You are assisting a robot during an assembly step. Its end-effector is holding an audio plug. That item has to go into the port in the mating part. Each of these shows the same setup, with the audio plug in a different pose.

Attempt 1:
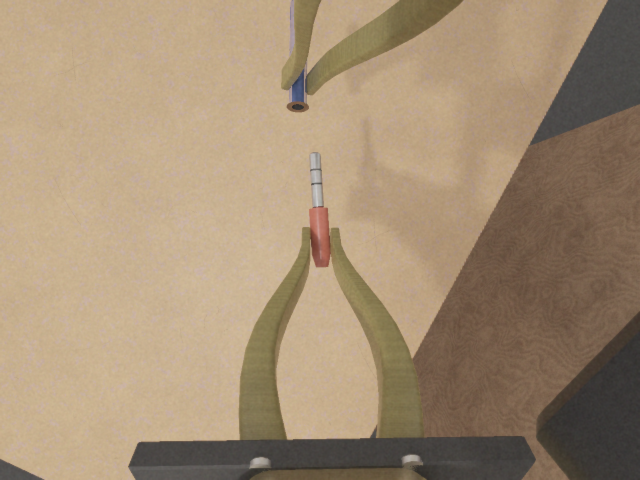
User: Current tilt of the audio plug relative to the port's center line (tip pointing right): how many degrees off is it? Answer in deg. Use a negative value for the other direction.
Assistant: -4
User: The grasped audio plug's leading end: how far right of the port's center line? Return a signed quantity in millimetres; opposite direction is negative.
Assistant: 9
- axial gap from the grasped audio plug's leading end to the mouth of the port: 26 mm

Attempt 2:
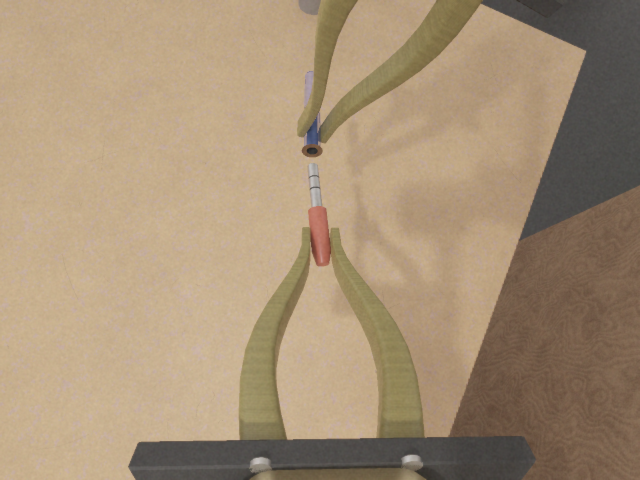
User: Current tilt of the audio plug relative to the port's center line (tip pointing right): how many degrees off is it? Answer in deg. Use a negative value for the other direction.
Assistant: -5
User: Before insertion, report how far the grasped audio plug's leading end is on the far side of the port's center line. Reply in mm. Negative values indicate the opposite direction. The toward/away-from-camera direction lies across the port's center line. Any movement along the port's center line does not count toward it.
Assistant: 4
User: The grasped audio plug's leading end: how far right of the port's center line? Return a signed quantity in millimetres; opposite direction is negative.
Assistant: 0
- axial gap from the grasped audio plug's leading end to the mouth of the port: 7 mm
